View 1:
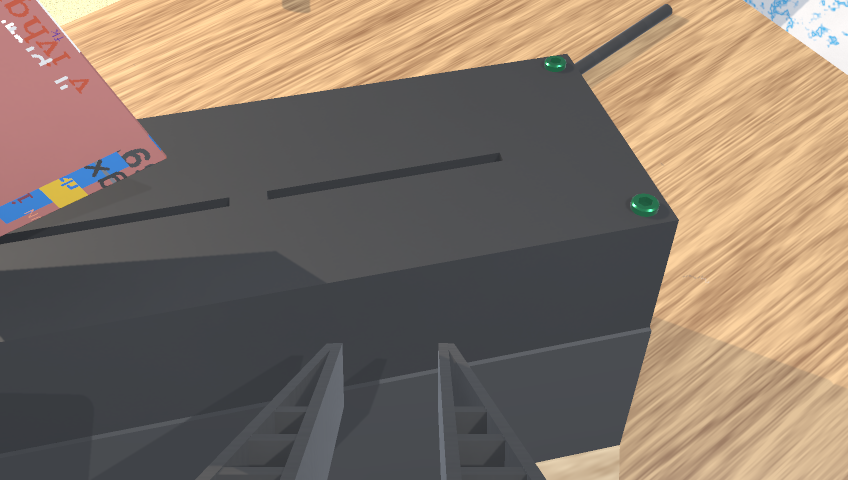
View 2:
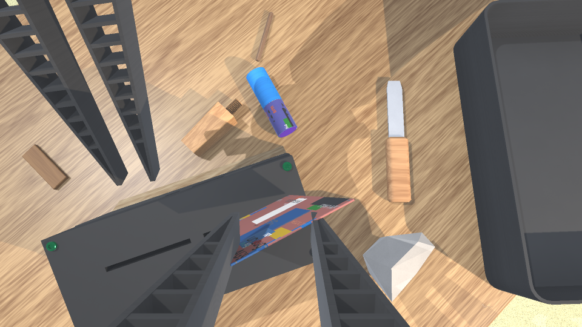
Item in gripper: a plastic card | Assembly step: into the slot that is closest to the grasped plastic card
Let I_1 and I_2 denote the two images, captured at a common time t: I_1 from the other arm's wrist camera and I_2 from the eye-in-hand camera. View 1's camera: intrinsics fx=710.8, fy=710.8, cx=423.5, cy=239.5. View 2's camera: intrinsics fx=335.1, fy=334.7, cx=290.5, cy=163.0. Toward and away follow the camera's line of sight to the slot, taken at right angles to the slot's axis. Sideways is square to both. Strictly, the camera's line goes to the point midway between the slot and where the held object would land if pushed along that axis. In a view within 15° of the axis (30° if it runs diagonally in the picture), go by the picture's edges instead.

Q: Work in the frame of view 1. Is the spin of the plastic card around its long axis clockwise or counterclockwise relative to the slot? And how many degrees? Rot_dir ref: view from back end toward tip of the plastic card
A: 5° counterclockwise
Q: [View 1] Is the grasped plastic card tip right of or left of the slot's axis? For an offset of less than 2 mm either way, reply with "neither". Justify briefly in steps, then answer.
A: Tip at (53, 211), slot at (104, 222)
Gap along the axis ≈ 9.5 mm
Pushed straight in, it lands at (71, 242)
Its miss has a component of 39.1 px left
Scale that way ≈ 4.83 px/mm
Offset = 39.1 / 4.83 = 8.1 mm
=> left
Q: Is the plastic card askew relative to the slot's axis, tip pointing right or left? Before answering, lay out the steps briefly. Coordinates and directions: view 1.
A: Tip at (53, 211)
10 mm back along its center line: (19, 179)
If it were straight, that would be at (32, 174)
The difference has a component of 14.3 px left
At about 5.46 px/mm, that's 14.3 / 5.46 = 2.6 mm
Its back end leans asin(2.6 / 10) = 15° that way, so its tip points right
=> right
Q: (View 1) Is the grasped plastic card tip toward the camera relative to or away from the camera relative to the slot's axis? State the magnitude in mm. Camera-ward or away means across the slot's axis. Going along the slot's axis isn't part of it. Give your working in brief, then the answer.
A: View 1: tip at (53, 211), slot at (104, 222)
View 2: tip at (251, 213), slot at (245, 221)
Let g be the gap along the axis, d the offset away from view 1's camera, and s the offset to the right in view 1
s ≈ -8.1 mm
In view 1 it looks 6.3 mm out along the axis: 0.8 g + 0.6 d + 0.02 s = 6.3
In view 2 it looks 2.1 mm across the axis (right is positive): 0.88 d - 0.47 s = 2.1
Solving: g = 9.5 mm, d = -1.9 mm
=> 1.9 mm toward
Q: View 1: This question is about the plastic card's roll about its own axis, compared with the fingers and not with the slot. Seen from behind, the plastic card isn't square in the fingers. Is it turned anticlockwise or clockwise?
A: anticlockwise
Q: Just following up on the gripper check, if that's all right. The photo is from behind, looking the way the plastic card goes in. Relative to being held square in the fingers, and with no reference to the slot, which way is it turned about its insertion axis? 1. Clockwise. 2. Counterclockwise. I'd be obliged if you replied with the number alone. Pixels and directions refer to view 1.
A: 2
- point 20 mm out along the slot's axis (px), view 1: (69, 152)
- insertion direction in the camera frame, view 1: [0.05, 0.71, 0.70]
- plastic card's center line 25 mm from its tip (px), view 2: (260, 217)
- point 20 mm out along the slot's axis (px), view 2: (242, 229)
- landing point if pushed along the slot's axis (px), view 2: (252, 211)
